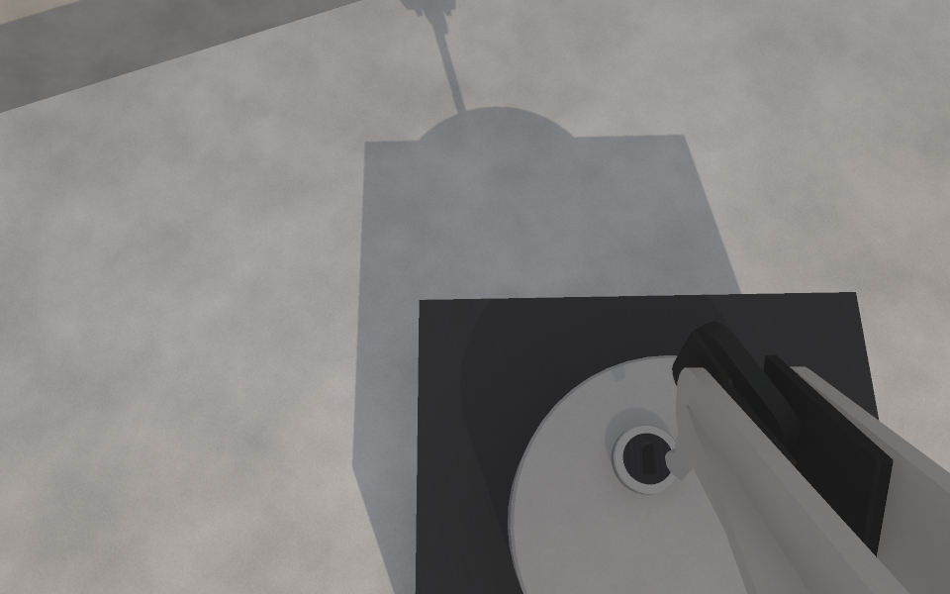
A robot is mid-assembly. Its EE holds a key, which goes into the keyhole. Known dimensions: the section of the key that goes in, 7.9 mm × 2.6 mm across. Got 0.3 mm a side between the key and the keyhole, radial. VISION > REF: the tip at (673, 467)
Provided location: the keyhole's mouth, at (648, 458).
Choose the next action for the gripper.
Tilt the key's rear end 12° down in the image, pivoting on its tip. Turn it 27° clockwise, as seen from its rear end. Move the key 0.0026 m left and 0.0035 m up in the image. Then guide it straight in.
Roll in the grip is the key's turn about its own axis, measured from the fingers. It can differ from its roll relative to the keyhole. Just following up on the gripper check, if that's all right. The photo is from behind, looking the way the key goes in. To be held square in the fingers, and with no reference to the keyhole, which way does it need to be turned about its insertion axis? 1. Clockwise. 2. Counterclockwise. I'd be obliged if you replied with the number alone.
1
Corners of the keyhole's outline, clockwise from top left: (640, 442), (652, 442), (655, 474), (643, 474)
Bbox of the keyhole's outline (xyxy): [640, 442, 655, 474]
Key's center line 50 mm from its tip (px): (734, 394)
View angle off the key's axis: 21°
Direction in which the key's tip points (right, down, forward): [0.01, 0.49, 0.87]
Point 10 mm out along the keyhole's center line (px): (656, 455)
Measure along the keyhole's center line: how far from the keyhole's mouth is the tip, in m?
Can't tell exactly from nearly end-on: roughly 0.0050 to 0.0270 m. A side view would help.
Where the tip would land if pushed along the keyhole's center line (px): (658, 471)
